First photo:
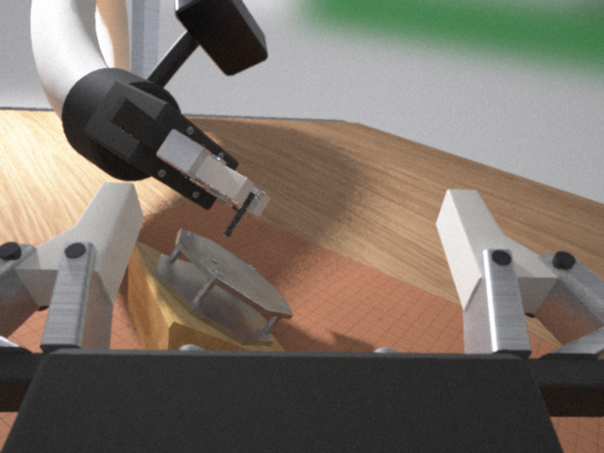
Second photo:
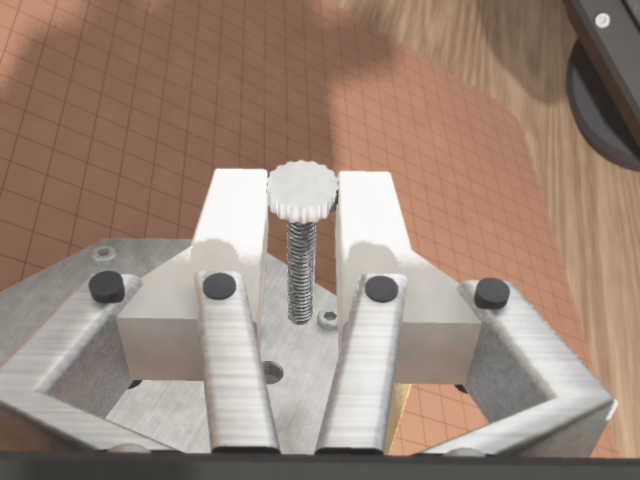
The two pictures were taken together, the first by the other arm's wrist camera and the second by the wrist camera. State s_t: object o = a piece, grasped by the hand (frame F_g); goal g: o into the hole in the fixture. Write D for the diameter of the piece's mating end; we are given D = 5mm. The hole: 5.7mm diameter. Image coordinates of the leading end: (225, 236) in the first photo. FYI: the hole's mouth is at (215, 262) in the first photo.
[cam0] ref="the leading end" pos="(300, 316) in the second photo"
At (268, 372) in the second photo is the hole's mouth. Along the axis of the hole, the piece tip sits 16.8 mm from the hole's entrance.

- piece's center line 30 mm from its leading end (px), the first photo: (253, 193)

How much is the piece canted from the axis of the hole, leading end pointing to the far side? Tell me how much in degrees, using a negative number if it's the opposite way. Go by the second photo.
7

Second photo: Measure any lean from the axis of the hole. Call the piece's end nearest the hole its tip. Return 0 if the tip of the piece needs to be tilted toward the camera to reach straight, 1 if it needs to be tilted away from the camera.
0
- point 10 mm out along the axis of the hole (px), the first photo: (225, 248)
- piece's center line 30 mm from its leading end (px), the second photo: (302, 199)
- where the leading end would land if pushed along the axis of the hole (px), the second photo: (295, 375)

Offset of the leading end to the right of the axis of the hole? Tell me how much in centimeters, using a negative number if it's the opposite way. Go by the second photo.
0.57

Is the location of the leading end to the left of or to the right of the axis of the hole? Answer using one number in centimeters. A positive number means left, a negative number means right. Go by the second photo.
-0.57
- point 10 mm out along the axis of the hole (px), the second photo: (269, 337)

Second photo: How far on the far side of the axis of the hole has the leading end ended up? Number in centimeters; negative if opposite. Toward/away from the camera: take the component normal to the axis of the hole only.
-0.05
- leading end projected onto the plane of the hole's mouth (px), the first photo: (208, 259)
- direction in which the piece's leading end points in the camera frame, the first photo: [-0.53, 0.84, -0.07]

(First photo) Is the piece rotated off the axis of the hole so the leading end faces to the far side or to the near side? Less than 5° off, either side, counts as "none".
near side

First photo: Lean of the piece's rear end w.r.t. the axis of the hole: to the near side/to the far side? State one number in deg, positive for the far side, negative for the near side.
6
